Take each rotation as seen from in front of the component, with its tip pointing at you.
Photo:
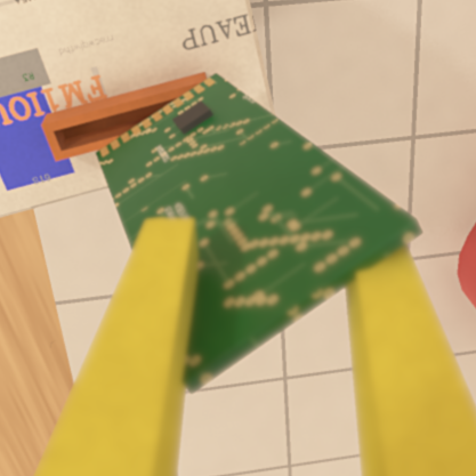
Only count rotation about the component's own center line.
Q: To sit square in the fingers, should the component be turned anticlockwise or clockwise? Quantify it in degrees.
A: 29° anticlockwise

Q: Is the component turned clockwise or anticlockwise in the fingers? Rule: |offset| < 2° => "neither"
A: Clockwise
